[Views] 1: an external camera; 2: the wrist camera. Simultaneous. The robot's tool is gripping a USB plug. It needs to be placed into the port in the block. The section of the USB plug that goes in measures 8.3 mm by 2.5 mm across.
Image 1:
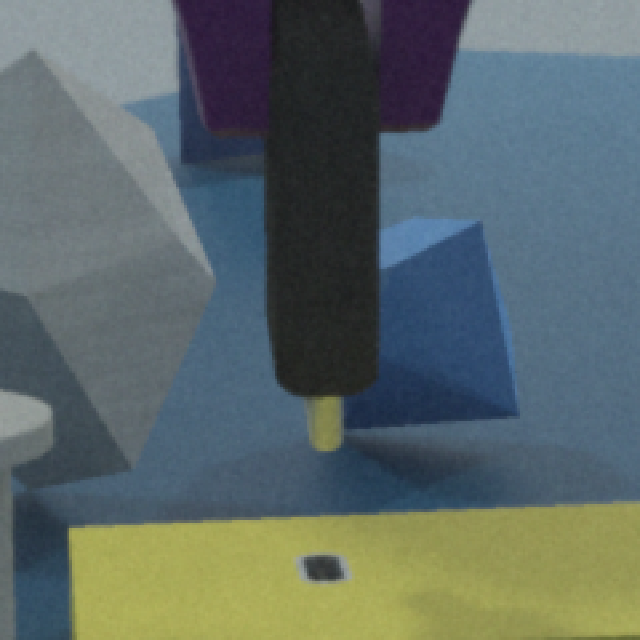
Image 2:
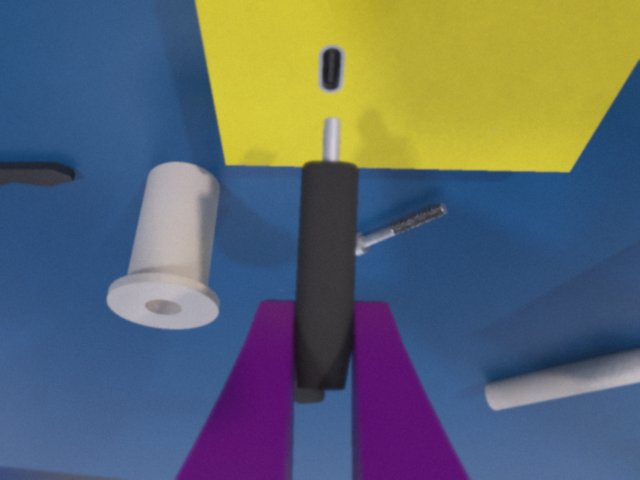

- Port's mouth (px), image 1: (323, 568)
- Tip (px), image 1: (322, 421)
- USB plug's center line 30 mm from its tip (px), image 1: (320, 100)
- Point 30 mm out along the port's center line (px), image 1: (317, 196)
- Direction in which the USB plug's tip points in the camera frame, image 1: [-0.05, 0.85, 0.52]
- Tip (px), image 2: (332, 125)
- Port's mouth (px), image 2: (331, 69)
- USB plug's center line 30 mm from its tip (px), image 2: (323, 329)
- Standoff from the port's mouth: 11.9 mm
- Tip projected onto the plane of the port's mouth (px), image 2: (332, 69)
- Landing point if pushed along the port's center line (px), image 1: (324, 568)

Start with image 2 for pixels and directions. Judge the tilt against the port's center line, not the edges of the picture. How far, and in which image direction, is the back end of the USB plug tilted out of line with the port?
2° to the left

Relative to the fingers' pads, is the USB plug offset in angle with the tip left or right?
Right

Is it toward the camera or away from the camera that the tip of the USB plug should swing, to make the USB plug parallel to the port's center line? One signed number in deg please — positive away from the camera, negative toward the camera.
25

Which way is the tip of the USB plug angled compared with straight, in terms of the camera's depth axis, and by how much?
Toward the camera, 25°
